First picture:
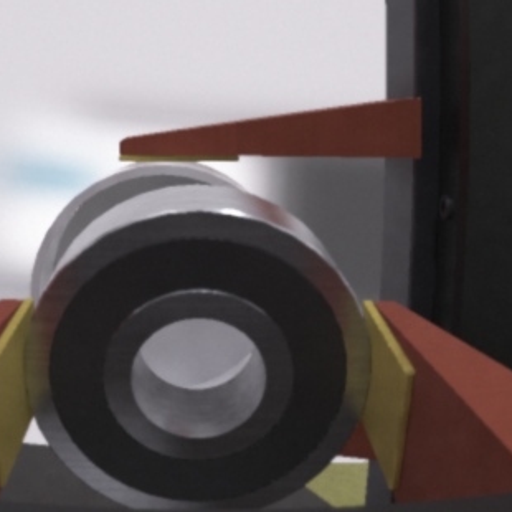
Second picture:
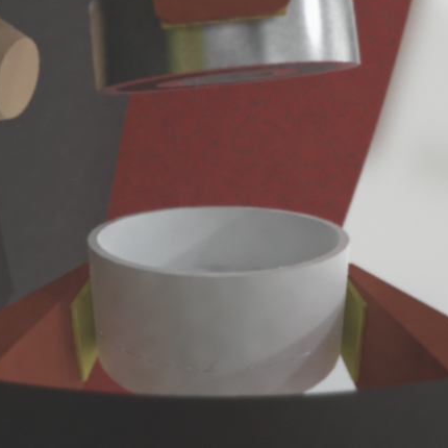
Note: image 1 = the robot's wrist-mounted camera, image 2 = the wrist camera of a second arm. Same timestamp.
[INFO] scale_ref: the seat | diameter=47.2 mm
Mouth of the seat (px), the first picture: (163, 299)
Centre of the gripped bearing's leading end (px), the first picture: (196, 336)
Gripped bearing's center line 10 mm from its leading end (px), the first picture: (197, 365)
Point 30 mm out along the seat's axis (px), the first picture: (156, 348)
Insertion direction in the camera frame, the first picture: [-0.01, -0.06, 1.00]
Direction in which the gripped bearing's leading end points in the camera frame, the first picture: [-0.02, -0.17, 0.99]
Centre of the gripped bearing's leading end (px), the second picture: (228, 78)
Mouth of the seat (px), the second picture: (218, 232)
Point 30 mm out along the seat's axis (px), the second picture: (218, 77)
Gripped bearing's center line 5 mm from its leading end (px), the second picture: (225, 50)
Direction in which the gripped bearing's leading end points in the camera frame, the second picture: [0.11, 0.99, 0.12]
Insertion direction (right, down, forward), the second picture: [0.00, 0.99, 0.12]
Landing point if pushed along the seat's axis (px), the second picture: (227, 240)
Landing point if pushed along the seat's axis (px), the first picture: (194, 291)

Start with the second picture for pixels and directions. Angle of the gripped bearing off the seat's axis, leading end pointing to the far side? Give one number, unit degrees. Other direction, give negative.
0.5

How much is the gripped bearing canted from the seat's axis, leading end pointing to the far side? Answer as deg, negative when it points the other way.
0.5

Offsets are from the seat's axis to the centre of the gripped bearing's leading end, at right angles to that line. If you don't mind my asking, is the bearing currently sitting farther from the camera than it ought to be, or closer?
closer

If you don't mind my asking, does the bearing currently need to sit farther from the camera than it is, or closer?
farther

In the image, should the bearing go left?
Yes

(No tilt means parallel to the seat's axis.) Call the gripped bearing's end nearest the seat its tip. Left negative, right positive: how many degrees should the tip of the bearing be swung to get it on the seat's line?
-6.2°
